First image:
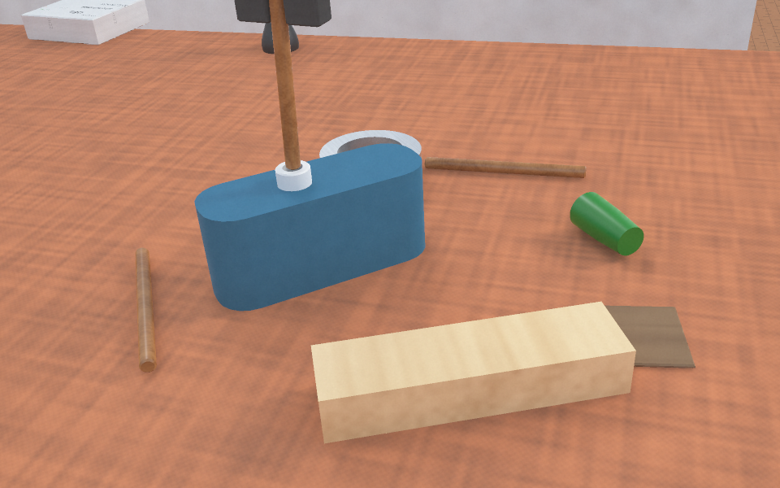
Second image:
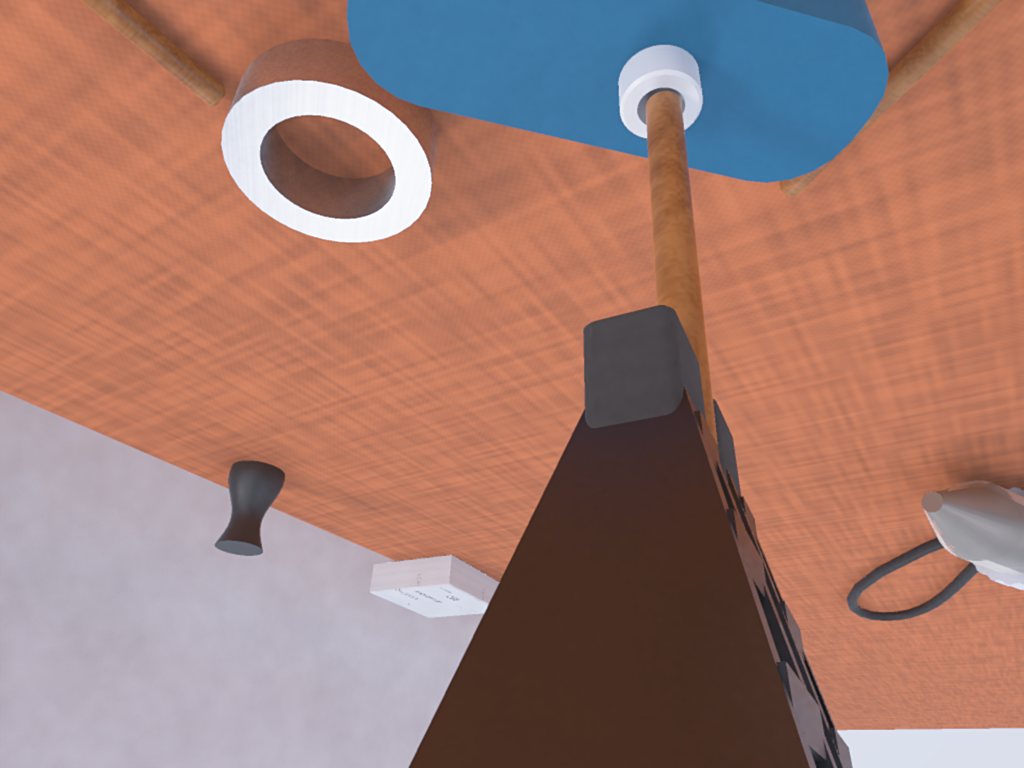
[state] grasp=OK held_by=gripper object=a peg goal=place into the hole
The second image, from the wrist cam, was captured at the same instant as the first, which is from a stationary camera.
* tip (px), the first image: x=293, y=167
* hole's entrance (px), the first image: x=292, y=167
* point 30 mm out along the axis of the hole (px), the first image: x=279, y=67
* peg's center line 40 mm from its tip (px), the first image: x=280, y=30
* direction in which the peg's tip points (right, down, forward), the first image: [0.02, 0.84, 0.54]
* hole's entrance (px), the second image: x=661, y=108
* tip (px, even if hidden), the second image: x=663, y=104
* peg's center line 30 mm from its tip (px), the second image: x=677, y=284
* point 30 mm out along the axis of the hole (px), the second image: x=678, y=294
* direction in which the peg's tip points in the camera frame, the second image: [0.07, -0.83, 0.55]
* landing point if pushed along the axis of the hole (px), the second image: x=663, y=103
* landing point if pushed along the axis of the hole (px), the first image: x=293, y=167

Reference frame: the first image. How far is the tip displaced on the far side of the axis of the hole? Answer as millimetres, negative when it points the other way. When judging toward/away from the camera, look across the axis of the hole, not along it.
-1

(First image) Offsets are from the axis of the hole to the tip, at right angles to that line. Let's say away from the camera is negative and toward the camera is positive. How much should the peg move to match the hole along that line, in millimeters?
-1 mm

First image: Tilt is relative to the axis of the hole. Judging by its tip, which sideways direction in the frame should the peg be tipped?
Right

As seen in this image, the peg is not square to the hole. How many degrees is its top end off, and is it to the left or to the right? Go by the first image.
2.0 degrees, to the right

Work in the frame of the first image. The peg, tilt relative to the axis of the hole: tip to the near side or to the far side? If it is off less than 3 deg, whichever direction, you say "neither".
neither

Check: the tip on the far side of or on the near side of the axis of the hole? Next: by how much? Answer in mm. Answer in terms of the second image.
near side, 1 mm

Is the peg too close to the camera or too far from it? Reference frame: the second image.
Too close
